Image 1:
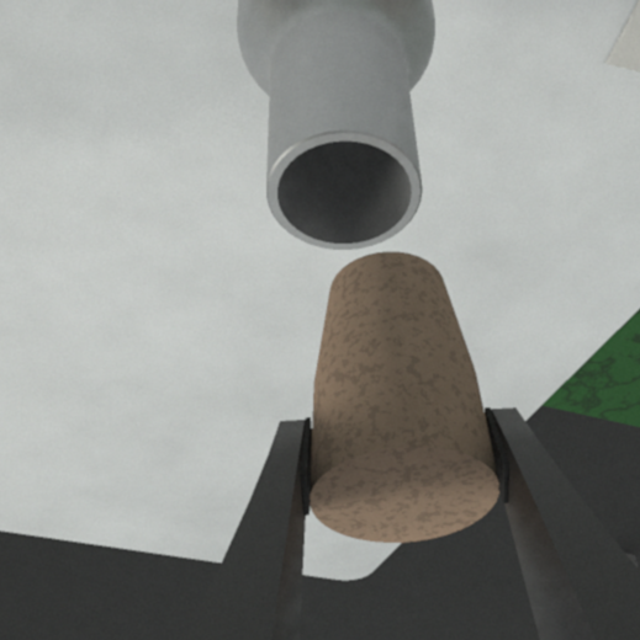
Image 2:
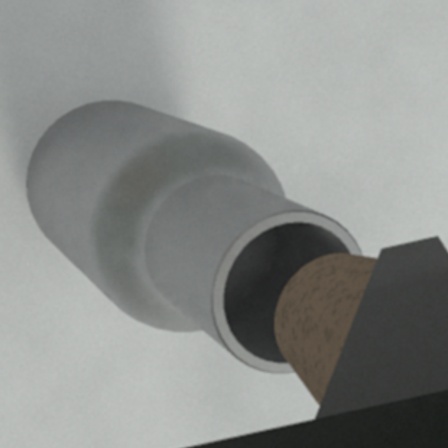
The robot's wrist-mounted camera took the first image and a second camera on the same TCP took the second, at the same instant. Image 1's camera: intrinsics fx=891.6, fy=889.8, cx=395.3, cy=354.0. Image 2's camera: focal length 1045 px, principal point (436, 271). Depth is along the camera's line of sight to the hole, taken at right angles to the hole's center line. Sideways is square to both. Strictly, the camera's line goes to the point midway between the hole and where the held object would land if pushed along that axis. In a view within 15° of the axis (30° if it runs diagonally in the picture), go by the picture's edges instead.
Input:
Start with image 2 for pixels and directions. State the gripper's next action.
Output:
Shift the held object 7.8 mm away from the viewer. Then push it straight in.
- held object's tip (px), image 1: (387, 292)
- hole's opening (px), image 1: (344, 195)
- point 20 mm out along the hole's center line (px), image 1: (348, 271)
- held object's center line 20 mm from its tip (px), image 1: (395, 390)
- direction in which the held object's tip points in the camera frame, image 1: [-0.07, -0.78, 0.63]
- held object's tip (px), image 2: (335, 316)
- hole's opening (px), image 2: (293, 293)
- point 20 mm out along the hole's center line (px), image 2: (343, 324)
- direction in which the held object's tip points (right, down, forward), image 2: [-0.51, -0.23, 0.83]
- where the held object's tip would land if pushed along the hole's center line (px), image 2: (259, 270)
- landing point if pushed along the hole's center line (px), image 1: (377, 174)
